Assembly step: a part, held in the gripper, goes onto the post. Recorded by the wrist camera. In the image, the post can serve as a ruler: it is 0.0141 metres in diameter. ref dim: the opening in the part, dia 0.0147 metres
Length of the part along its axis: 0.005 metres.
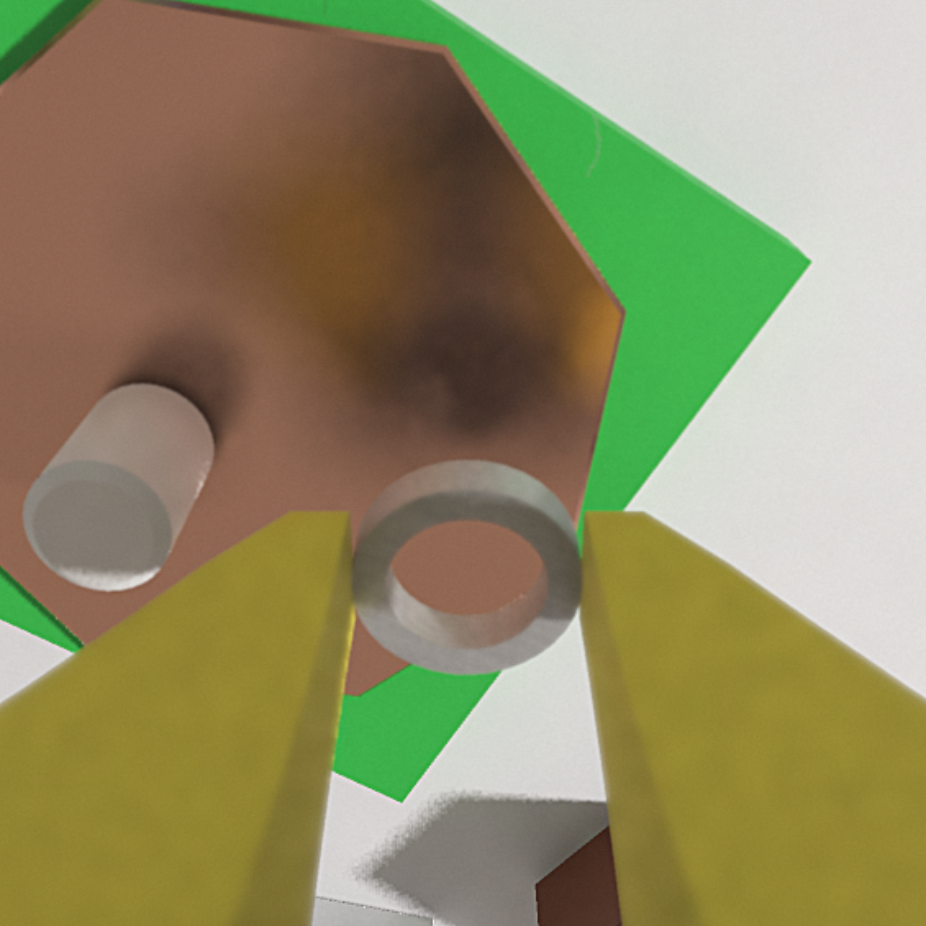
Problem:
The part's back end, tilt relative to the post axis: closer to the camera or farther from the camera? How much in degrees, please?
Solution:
farther, 6 degrees
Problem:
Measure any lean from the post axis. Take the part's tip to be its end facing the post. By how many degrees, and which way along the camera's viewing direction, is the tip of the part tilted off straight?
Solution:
6° toward the camera
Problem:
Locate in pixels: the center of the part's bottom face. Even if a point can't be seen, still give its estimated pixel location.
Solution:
(466, 554)
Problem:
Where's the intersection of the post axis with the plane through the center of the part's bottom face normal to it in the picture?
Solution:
(89, 540)
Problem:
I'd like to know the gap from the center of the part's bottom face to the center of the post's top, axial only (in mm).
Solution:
1.2 mm
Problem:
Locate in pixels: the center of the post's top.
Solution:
(93, 534)
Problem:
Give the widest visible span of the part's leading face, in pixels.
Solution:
222 px
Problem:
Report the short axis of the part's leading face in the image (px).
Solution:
180 px
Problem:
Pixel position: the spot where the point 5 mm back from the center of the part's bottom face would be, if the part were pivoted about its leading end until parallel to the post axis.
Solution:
(466, 581)
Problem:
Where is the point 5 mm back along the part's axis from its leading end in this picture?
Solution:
(467, 586)
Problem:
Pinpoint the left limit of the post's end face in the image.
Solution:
(33, 516)
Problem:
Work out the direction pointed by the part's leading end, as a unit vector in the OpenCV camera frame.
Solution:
[0.00, -0.57, 0.82]
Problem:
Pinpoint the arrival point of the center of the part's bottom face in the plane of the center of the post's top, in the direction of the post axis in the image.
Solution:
(466, 548)
